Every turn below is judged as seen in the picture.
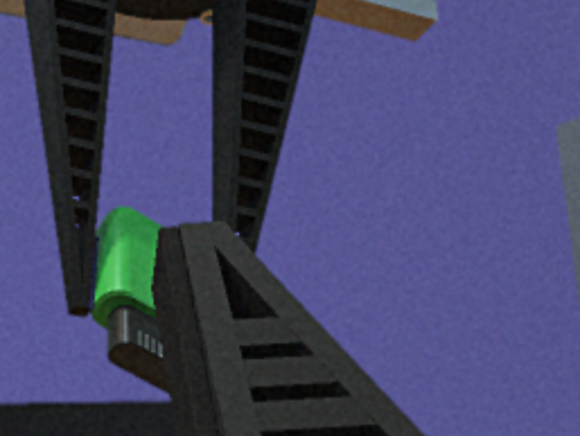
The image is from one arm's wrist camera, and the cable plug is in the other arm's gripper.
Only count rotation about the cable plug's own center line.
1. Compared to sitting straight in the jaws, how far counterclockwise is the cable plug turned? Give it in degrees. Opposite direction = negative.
-17
